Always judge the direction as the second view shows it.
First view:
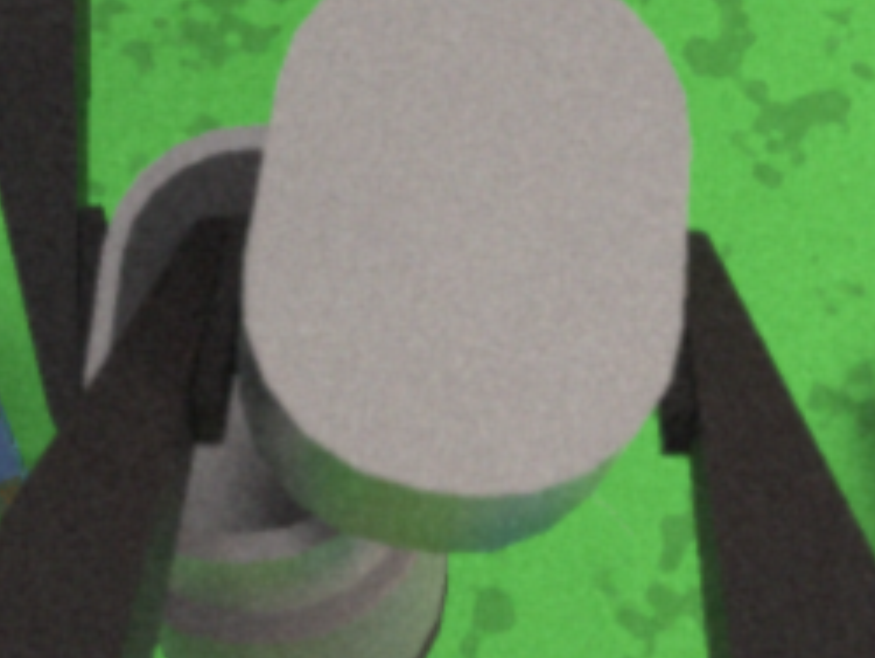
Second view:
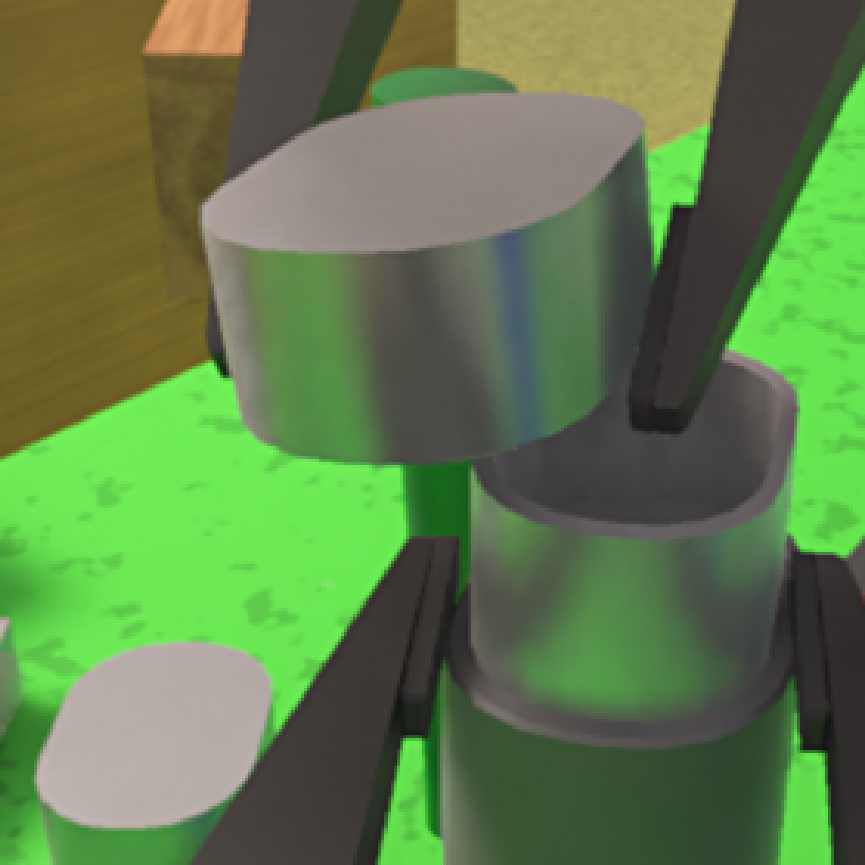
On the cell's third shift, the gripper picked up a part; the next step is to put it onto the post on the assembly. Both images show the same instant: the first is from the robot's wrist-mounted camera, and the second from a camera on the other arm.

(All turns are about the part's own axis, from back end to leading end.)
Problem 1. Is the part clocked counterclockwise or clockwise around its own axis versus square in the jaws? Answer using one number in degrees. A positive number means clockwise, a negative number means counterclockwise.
+4
